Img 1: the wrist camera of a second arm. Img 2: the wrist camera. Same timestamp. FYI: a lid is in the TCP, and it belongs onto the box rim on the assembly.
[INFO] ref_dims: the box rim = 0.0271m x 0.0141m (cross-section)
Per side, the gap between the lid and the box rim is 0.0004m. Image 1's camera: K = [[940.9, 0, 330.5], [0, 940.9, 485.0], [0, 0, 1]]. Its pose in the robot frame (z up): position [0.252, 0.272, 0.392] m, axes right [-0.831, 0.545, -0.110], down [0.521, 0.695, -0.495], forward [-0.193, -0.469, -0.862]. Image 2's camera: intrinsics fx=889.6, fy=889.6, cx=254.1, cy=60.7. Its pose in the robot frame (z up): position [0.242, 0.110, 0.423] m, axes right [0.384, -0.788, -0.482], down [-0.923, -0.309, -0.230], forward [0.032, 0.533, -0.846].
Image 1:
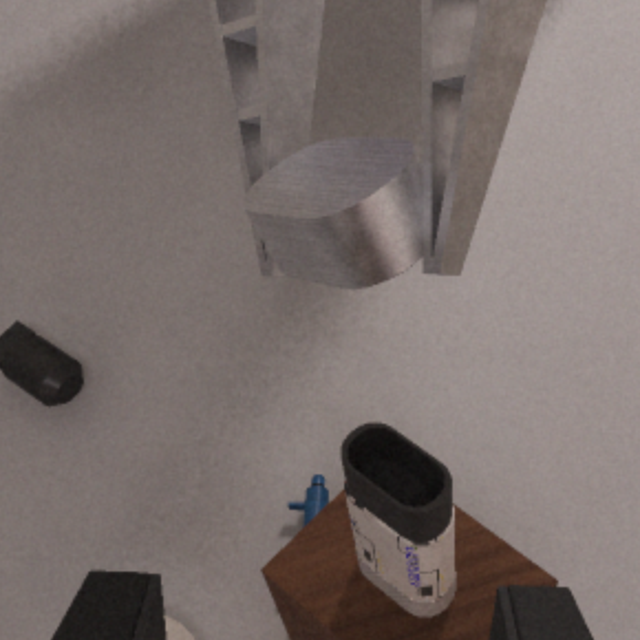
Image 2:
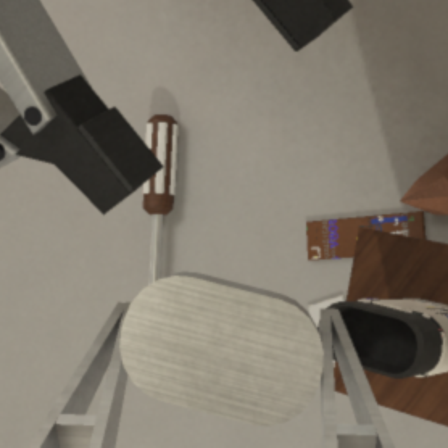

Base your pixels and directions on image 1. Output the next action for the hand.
Swing the lid's tail end 19.0 degrees right and 20.2 degrees towards the camera, pivoting on its leading end. Roll it 2.2 degrees counterclockwise, as seen from its tail end. Move the lid 2 mm right and 1 mm away from the camera. Then push it straight on.
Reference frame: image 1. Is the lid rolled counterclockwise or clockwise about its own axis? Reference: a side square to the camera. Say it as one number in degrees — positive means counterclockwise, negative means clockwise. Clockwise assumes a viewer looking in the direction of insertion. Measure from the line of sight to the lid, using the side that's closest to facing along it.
+28.0
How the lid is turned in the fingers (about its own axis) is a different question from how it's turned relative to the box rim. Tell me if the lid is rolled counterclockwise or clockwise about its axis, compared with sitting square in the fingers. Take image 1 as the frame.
Clockwise
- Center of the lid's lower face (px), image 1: [358, 245]
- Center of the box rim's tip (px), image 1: [395, 466]
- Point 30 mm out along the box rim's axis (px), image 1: [387, 385]
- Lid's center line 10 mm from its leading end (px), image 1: [330, 189]
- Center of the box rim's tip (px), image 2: [369, 339]
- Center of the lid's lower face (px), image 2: [226, 339]
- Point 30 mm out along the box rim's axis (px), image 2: [315, 344]
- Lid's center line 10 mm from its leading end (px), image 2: [222, 347]
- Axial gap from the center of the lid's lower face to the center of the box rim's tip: 69 mm
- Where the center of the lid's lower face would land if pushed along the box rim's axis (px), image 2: [373, 329]
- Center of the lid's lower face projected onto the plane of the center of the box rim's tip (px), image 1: [385, 471]
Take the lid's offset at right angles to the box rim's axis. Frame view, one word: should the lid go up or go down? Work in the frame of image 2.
down
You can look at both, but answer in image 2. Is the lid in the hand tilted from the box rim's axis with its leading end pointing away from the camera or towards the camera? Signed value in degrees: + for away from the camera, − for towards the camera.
+26.6
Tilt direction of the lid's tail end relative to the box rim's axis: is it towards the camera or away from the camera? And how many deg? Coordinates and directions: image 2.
Towards, 26.6 degrees
